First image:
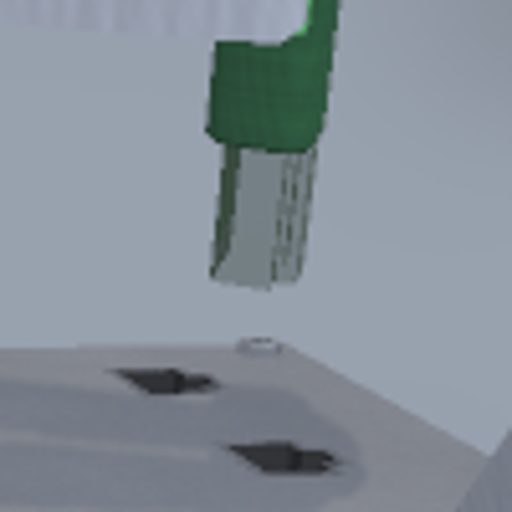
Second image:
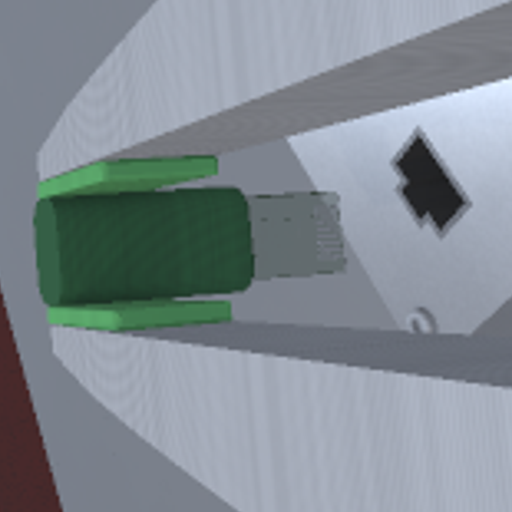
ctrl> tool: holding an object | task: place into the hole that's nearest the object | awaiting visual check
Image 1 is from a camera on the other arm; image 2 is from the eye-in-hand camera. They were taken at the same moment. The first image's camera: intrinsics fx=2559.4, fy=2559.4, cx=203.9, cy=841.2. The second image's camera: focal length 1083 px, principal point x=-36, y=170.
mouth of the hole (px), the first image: x=162, y=381
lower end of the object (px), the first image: x=249, y=271
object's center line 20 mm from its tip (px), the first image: x=270, y=87
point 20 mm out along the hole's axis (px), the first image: x=171, y=196
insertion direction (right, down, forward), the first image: [-0.05, 0.93, 0.37]
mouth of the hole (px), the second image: x=429, y=182
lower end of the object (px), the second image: x=330, y=232
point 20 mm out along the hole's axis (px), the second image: x=309, y=207
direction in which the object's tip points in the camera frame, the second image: [0.98, -0.05, 0.21]
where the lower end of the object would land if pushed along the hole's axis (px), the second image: x=398, y=217
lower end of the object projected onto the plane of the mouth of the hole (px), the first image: x=242, y=380

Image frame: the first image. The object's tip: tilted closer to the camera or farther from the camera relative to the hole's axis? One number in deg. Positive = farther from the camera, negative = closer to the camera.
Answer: 8

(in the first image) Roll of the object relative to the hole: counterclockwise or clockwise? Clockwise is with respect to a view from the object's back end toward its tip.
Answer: clockwise

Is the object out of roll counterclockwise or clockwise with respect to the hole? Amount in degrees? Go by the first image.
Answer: clockwise, 30 degrees

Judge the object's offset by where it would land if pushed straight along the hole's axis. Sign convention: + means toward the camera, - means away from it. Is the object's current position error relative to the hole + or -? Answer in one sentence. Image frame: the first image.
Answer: The error is -.

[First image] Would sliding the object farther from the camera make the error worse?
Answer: Yes

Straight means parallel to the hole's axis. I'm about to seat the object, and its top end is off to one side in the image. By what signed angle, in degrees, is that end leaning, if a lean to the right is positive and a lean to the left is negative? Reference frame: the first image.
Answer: 3°

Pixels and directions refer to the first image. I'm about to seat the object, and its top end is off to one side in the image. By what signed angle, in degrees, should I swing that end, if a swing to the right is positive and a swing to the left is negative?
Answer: -3°
